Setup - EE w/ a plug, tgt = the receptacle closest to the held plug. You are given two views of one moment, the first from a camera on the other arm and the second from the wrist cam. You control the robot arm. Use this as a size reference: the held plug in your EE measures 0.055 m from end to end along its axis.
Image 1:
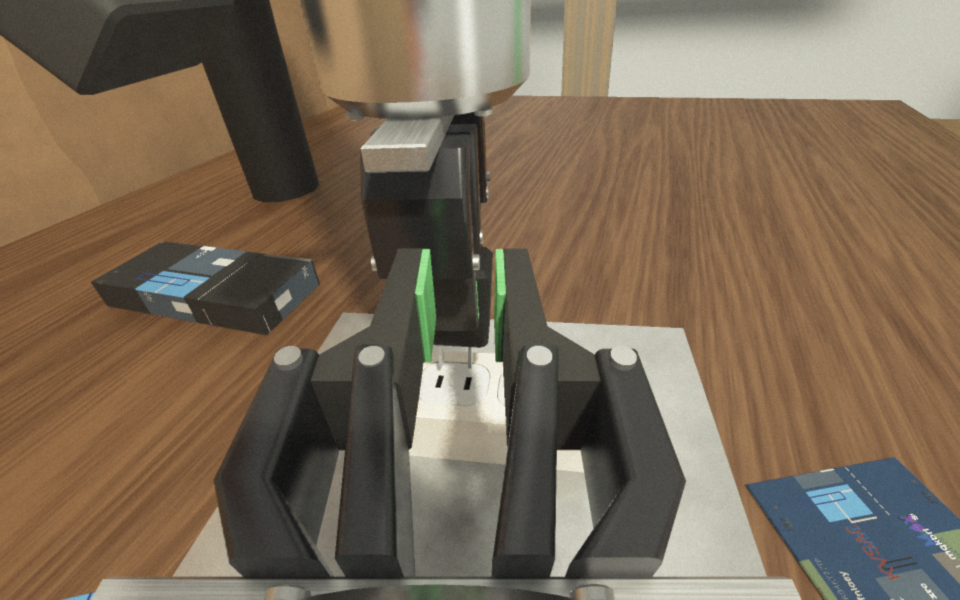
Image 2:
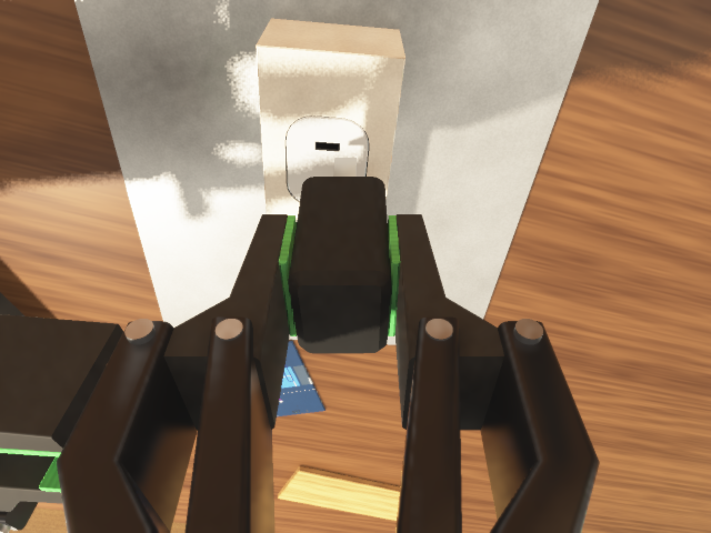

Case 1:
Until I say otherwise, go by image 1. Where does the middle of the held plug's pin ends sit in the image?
(456, 363)
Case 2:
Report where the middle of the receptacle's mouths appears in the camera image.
(453, 382)
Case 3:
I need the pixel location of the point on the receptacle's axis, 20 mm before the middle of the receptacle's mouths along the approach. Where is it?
(448, 348)
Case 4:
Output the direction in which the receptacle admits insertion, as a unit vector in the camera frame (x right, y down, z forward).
[0.06, 0.81, 0.58]
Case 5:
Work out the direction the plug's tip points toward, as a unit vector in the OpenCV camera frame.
[-0.02, 0.81, 0.58]
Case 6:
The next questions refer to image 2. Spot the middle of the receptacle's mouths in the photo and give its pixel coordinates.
(326, 165)
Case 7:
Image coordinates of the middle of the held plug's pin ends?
(346, 177)
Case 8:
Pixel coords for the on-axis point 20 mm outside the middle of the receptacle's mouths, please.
(322, 200)
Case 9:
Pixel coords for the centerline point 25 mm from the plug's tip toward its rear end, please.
(344, 232)
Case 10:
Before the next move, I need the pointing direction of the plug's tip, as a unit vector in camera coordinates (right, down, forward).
[0.00, -0.71, 0.71]
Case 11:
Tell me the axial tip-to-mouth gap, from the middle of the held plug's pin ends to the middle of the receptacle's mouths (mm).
5.6 mm
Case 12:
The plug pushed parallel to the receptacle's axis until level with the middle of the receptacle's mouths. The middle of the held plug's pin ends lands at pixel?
(346, 168)
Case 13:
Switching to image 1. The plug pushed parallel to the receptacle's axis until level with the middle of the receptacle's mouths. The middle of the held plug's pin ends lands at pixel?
(457, 372)
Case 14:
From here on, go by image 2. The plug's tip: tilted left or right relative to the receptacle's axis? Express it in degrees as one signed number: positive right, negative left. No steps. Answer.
-1
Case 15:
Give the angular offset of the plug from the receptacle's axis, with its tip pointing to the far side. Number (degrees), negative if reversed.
-5
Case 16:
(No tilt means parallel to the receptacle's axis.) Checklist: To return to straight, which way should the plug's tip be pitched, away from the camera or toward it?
The tip should be pitched 5° away from the camera.
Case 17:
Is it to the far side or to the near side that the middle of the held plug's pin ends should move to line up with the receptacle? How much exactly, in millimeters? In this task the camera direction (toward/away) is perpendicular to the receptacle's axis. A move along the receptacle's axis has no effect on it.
Near side, 0.3 mm
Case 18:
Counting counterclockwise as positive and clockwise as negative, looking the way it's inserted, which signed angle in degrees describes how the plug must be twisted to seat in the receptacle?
-5°
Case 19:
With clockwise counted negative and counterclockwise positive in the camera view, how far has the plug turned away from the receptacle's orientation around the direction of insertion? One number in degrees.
+5°
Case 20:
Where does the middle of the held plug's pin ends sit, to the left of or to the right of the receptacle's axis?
Right
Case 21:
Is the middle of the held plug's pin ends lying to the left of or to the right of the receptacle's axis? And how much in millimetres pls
Right, 6.2 mm
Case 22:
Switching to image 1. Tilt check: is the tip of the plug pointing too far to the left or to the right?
left
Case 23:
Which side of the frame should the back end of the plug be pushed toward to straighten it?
Left
